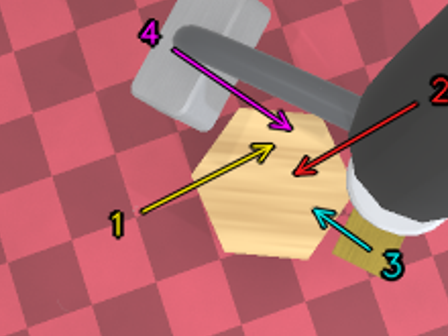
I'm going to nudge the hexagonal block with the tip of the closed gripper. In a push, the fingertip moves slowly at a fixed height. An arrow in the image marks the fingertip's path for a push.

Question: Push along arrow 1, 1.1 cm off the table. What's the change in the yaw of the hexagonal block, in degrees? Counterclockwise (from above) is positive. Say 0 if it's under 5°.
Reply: -46
